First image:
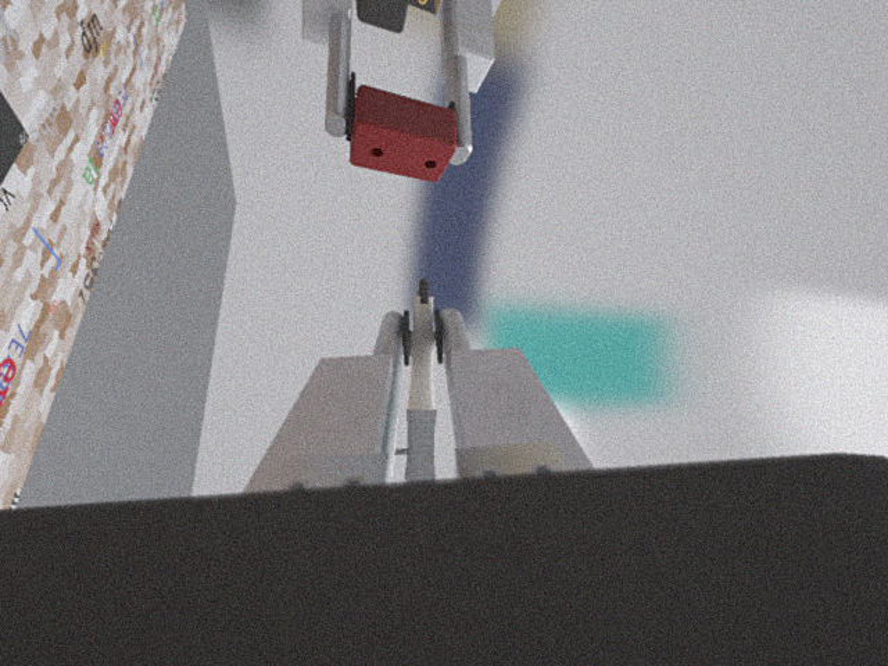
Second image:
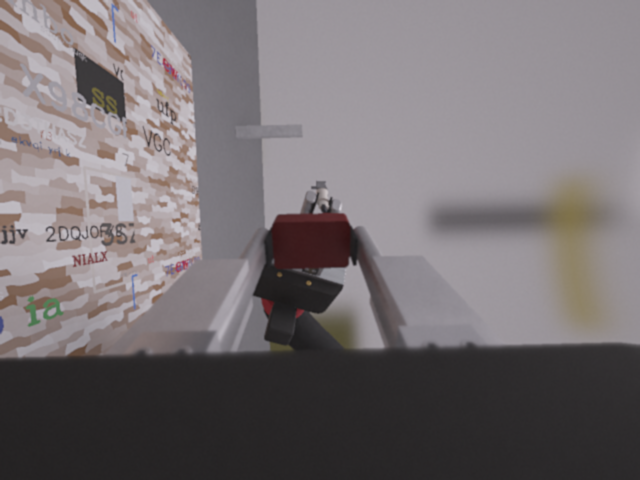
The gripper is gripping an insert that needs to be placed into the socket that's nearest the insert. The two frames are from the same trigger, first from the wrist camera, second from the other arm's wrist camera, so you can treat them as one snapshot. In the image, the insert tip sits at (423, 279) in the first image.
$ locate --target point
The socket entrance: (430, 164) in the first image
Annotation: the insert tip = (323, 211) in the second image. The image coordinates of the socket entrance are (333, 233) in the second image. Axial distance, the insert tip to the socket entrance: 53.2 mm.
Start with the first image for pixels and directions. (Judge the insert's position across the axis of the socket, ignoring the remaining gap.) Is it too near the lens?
Yes
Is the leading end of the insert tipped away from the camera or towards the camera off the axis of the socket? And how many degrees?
Towards, 5 degrees
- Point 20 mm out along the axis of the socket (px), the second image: (331, 223)
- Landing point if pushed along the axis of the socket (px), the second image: (327, 233)
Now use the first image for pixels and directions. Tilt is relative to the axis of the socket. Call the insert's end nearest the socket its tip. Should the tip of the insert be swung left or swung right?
It should be swung left.
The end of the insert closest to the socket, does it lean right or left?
It leans right.
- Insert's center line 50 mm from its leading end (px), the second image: (321, 192)
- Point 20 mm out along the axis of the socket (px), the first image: (431, 206)
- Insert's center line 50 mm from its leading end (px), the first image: (421, 405)
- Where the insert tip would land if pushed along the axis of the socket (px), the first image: (422, 162)
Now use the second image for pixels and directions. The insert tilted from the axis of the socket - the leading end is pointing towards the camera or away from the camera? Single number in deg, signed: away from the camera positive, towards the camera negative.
6
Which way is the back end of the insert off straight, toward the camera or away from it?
Toward the camera, by 6°.
